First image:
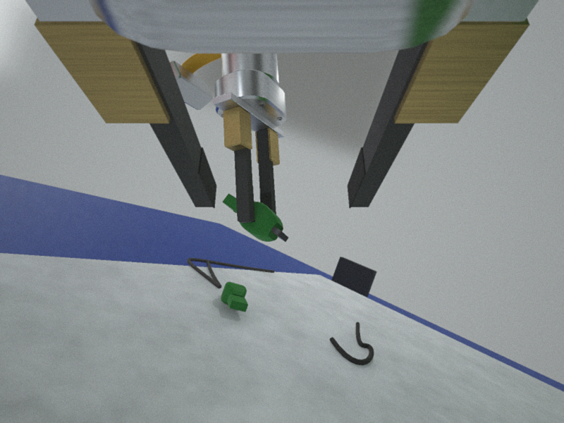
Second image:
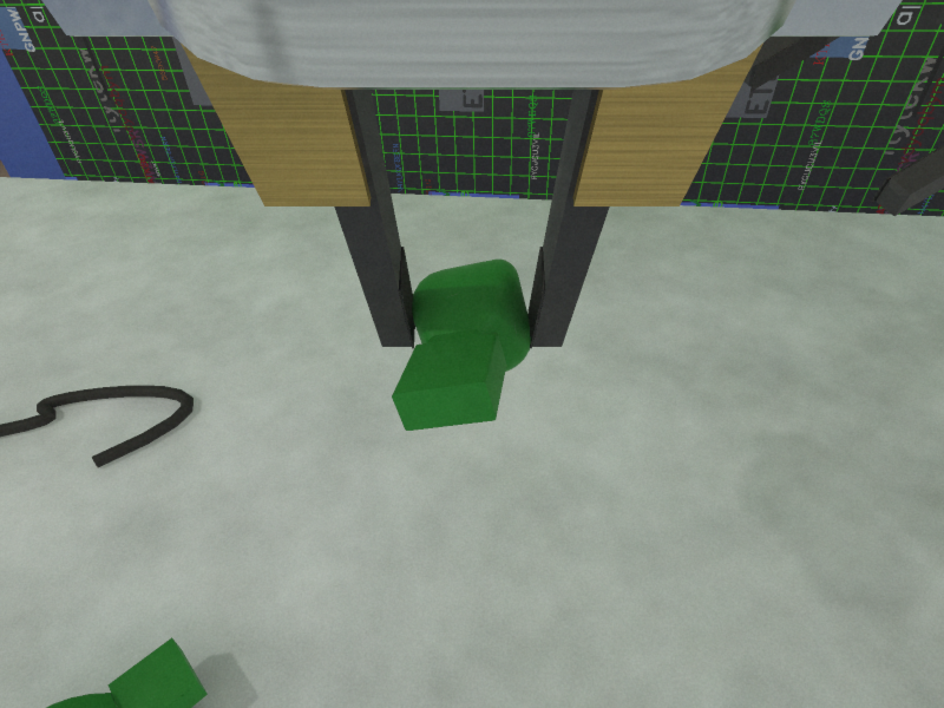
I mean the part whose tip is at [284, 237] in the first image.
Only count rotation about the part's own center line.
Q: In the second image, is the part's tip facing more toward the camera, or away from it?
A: away
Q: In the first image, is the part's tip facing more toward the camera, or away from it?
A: toward
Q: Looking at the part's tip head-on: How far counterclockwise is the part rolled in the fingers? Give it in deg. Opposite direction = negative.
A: -15.4
